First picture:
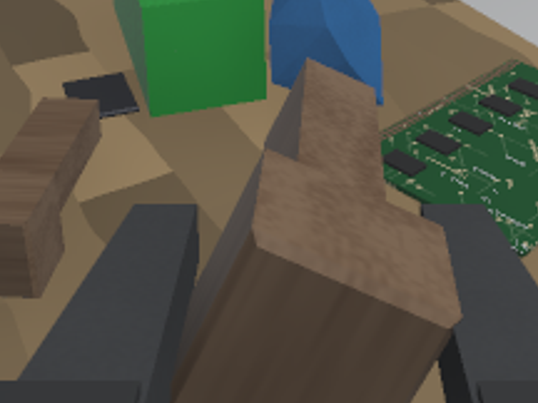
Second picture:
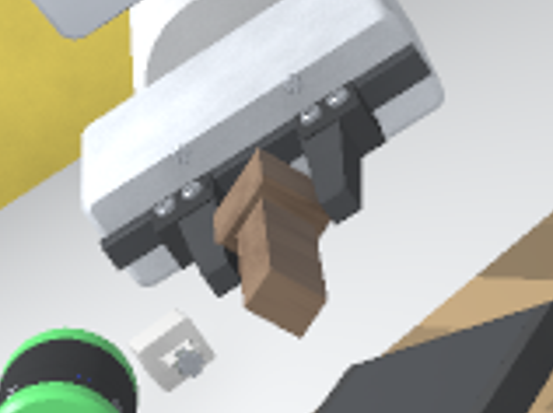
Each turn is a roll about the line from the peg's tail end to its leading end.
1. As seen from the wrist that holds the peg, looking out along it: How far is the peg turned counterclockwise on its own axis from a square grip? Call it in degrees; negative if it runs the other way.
-25.4
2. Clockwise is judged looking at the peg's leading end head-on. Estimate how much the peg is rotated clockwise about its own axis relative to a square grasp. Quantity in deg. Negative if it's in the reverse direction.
-25.4
